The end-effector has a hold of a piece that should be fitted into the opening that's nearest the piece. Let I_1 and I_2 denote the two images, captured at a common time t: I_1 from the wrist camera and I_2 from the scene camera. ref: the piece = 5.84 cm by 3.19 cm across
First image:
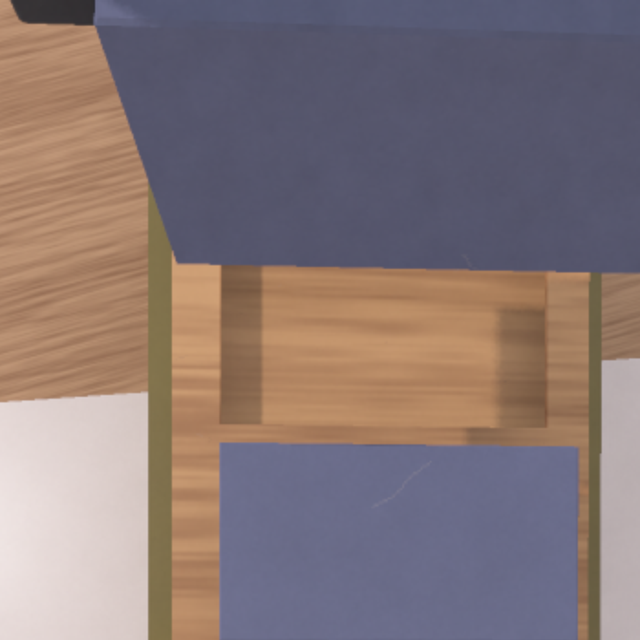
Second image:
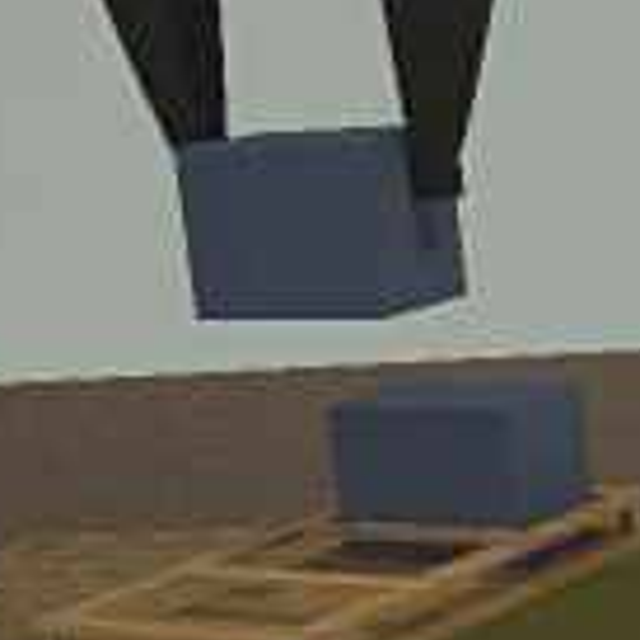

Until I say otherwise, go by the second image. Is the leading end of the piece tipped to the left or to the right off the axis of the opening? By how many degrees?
0°
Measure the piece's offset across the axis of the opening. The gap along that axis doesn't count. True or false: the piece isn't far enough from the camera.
True
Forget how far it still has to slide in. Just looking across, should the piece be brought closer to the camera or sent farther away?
farther away
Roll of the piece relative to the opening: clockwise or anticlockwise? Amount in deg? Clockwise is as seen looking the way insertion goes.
0°
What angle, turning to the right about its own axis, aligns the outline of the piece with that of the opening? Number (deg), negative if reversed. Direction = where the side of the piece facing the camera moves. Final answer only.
0
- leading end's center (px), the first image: (411, 142)
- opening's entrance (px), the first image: (385, 328)
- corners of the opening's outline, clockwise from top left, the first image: (220, 227), (547, 235), (547, 428), (220, 423)
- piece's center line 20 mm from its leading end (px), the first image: (434, 25)
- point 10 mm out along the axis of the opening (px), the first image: (389, 308)
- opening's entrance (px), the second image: (357, 552)
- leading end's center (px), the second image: (331, 307)
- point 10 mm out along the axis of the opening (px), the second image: (352, 512)
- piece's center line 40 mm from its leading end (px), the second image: (310, 139)
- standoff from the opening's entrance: 60.5 mm
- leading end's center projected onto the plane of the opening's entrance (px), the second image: (362, 553)
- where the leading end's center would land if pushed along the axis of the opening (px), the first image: (375, 326)
